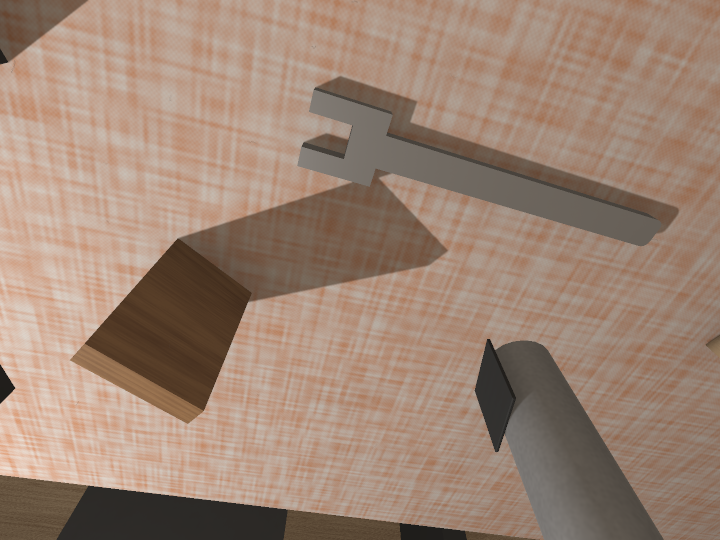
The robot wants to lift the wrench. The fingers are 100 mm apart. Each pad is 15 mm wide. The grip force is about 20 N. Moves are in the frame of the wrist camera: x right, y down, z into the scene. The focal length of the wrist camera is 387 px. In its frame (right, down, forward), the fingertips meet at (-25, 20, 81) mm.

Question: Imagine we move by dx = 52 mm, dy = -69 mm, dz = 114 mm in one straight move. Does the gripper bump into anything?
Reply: No

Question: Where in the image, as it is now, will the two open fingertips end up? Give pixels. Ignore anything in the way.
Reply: (314, 171) and (513, 173)

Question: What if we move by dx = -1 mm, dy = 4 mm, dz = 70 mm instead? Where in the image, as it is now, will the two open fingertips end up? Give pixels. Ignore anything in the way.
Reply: (165, 329) and (423, 331)
